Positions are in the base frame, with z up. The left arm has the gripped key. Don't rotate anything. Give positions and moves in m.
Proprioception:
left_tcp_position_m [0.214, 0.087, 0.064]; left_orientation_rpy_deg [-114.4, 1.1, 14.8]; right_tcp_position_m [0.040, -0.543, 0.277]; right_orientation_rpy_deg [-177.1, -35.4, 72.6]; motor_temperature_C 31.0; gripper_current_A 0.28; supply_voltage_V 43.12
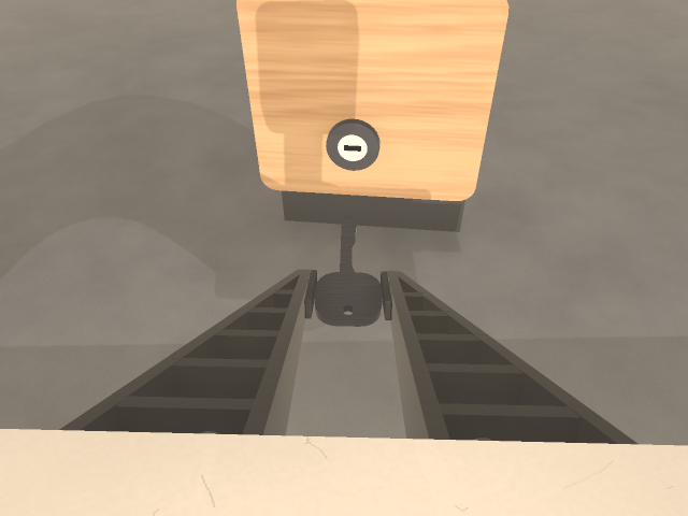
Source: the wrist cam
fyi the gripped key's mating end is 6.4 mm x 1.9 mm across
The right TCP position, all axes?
[0.040, -0.543, 0.277]
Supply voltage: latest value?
43.12 V
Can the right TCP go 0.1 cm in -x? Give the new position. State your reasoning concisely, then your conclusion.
Now at [0.040, -0.543, 0.277]
Move by [-0.001, 0.000, 0.000]
x: 0.040 - 0.001 = 0.039
y: -0.543 + 0.000 = -0.543
z: 0.277 + 0.000 = 0.277
Answer: [0.039, -0.543, 0.277]
